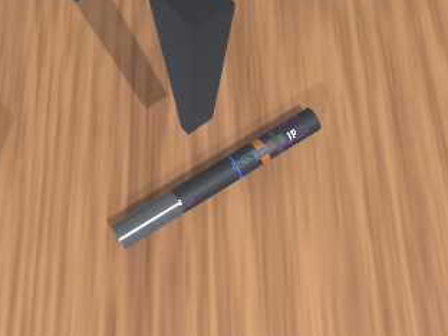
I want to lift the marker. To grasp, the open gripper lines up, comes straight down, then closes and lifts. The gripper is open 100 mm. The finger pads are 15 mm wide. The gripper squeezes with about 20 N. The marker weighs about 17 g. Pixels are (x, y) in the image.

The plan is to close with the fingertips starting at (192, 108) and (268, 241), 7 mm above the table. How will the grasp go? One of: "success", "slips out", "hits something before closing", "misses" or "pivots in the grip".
success
